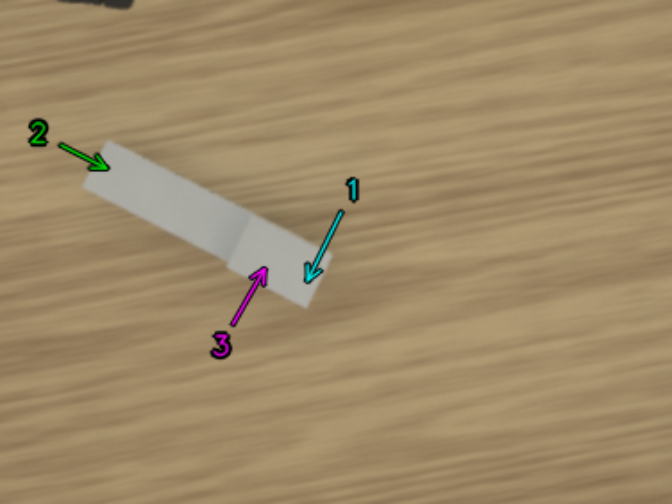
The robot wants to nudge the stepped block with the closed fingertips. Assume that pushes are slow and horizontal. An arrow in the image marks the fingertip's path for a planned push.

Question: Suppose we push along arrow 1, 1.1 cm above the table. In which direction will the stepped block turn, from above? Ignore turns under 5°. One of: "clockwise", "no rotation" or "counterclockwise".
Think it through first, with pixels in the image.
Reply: The push goes from [341, 212] to [307, 280].
In the image, it goes mostly down.
The center of mass is at [228, 231].
The push's line passes right of the center of mass.
Pushing down, right of the center of mass, turns it clockwise.
Answer: clockwise
